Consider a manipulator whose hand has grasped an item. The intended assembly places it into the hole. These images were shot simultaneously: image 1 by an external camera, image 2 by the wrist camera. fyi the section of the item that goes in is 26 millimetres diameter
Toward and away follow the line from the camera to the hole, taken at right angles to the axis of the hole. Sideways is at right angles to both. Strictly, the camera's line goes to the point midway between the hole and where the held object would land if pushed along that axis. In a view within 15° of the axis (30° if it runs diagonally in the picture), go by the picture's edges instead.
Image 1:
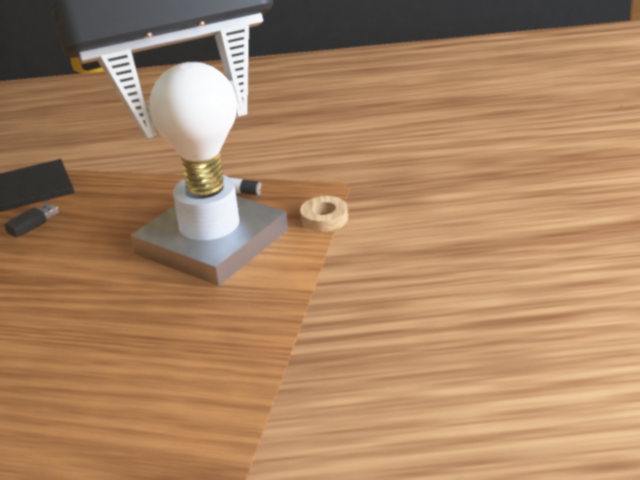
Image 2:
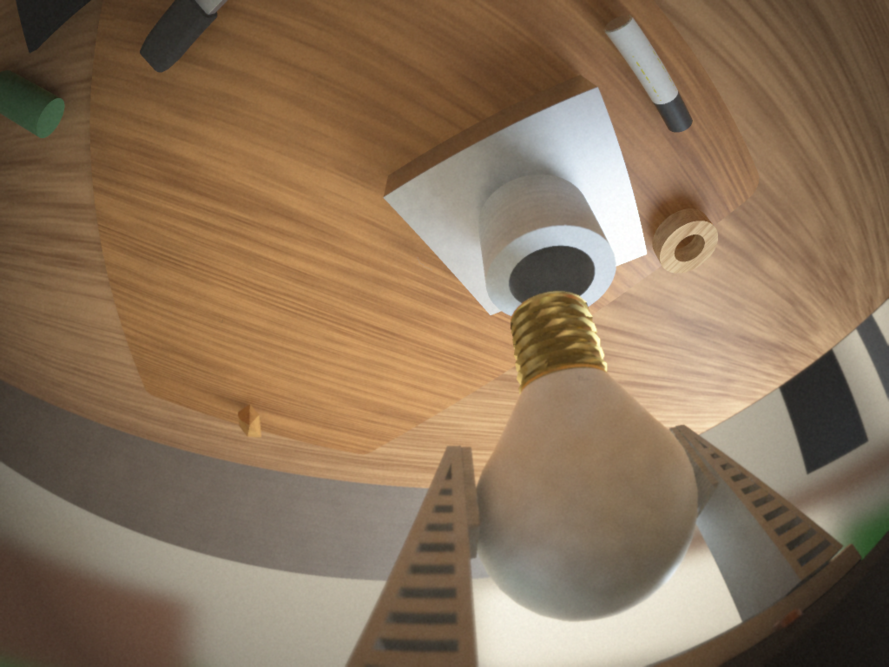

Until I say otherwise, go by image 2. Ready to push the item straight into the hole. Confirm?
No. Shift the item 4.1 mm to the right and 8.1 mm toward the viewer. Then slide it straight in.
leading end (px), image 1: [205, 185]
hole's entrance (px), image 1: [203, 188]
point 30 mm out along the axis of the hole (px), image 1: [197, 149]
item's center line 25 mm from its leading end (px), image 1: [200, 152]
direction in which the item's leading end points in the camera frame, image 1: [0.07, 0.83, 0.55]
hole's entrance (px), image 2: [552, 279]
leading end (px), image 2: [549, 316]
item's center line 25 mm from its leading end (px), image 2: [565, 388]
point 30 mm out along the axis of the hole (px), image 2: [575, 364]
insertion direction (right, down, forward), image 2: [-0.02, -0.81, 0.58]
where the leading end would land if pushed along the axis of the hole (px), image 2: [544, 299]
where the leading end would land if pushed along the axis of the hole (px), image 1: [206, 194]

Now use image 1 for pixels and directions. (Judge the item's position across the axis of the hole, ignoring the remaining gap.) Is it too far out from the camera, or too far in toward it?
Too far in toward the camera, 9.0 mm.

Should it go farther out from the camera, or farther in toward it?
Farther out from the camera, 9.0 mm.
